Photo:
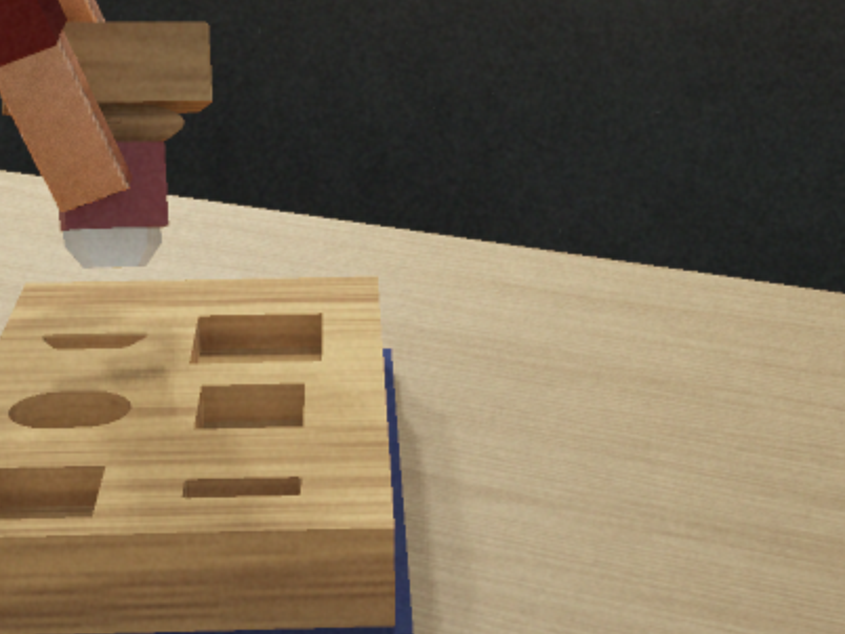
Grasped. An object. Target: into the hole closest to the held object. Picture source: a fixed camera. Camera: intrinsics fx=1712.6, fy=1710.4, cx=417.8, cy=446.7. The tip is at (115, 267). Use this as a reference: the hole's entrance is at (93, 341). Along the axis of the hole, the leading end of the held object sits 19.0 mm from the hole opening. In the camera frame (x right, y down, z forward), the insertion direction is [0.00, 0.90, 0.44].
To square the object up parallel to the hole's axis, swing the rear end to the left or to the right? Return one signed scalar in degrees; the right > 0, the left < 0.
-2
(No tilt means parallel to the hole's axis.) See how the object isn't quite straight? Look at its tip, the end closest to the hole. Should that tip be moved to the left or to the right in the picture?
Right
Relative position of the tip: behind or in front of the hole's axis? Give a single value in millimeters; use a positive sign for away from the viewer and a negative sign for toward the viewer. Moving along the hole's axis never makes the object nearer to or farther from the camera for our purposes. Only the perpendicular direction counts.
5.3
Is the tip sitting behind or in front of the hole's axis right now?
behind
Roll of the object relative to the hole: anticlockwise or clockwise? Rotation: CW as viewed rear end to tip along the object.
anticlockwise
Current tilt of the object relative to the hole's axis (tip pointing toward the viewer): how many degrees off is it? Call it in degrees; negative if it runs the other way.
20
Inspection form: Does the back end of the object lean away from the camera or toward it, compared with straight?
The back end leans 20° away from the camera.
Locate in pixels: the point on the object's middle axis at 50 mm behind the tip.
(105, 81)
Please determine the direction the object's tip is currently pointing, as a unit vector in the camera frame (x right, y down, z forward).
[0.04, 0.99, 0.09]
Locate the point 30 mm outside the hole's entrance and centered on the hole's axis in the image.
(83, 236)
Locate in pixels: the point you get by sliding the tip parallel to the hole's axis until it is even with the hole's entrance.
(121, 331)
